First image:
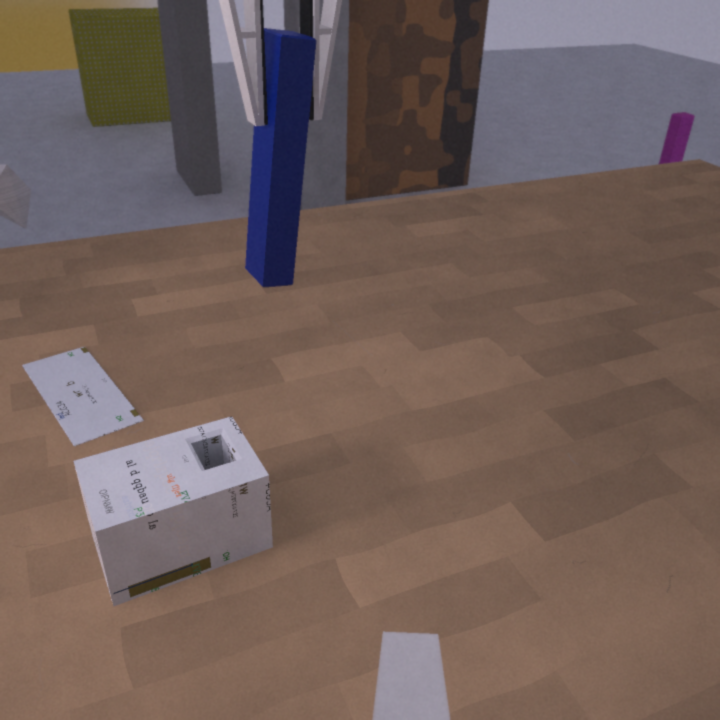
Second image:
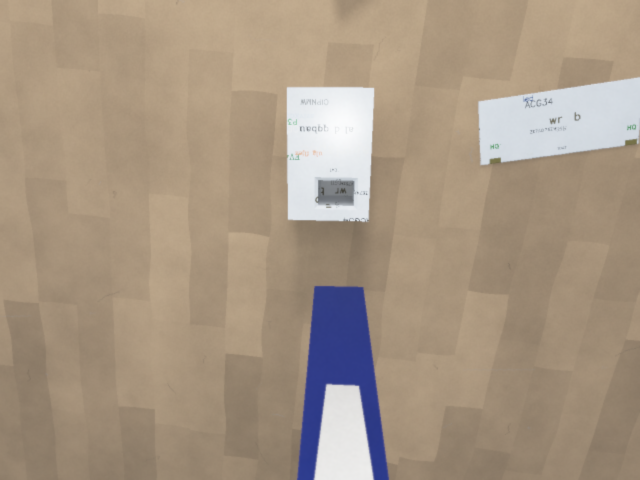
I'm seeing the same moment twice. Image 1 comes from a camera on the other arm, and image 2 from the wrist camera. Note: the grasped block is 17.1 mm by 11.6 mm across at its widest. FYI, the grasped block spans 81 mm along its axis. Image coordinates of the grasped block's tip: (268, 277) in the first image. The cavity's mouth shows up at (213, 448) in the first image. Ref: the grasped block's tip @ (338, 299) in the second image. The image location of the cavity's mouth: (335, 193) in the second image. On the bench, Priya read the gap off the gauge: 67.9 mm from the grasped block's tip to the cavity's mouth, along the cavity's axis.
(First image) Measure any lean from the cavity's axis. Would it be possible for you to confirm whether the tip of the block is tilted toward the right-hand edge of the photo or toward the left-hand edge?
It is tilted toward the left-hand edge.
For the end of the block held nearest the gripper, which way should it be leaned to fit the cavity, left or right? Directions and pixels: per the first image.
left
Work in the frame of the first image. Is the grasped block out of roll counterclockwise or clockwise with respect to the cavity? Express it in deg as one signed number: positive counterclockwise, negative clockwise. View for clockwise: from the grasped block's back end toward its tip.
0
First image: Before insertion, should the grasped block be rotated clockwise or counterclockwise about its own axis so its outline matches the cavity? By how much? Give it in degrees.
0 degrees
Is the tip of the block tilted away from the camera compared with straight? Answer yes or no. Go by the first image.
no
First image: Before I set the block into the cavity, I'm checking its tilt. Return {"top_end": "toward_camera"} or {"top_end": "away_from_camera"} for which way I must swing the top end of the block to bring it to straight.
{"top_end": "toward_camera"}
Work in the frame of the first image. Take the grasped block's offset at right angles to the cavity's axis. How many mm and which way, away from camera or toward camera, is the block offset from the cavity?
10.7 mm away from the camera.
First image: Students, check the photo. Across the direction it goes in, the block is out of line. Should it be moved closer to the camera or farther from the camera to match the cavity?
Closer
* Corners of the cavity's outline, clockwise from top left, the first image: (190, 440), (220, 431), (236, 457), (204, 467)
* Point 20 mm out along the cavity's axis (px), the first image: (208, 408)
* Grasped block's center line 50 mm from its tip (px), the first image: (279, 136)
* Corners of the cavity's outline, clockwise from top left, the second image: (317, 180), (354, 181), (353, 206), (317, 205)
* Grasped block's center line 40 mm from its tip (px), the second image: (339, 377)
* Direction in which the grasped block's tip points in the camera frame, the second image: [0.04, -0.39, 0.92]
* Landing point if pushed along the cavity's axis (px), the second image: (339, 246)
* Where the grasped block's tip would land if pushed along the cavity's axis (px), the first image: (275, 426)
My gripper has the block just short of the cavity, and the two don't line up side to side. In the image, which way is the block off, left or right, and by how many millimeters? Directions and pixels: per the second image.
Right, 2.1 mm
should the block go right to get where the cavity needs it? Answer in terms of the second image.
no
